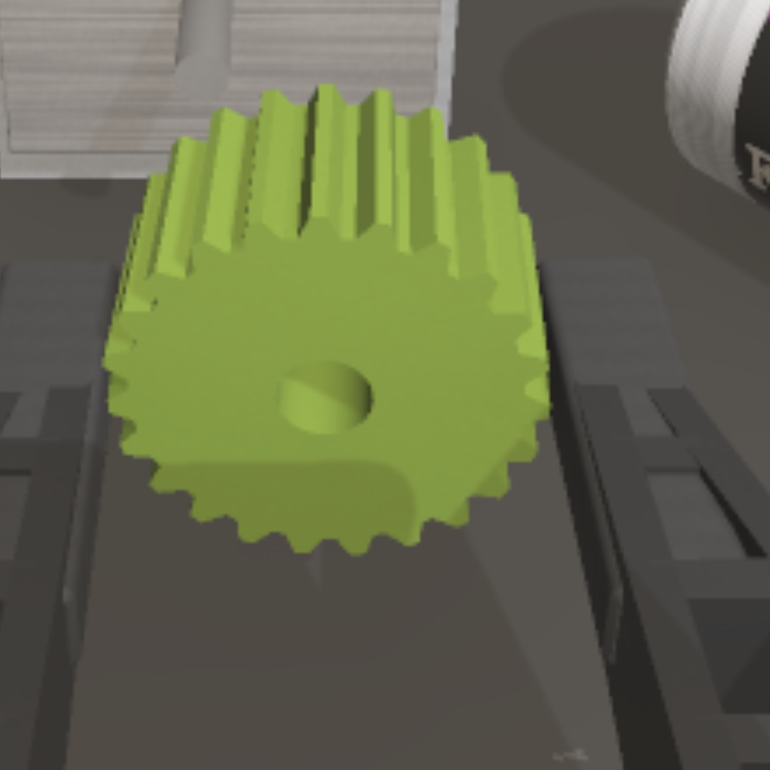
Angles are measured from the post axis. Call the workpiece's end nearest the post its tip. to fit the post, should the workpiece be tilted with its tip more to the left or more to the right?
left
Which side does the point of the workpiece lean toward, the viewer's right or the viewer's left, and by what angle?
The viewer's right, 3°
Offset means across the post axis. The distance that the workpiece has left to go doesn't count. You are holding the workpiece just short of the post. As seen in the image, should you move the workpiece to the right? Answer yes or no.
No
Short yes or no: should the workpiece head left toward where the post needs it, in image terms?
Yes
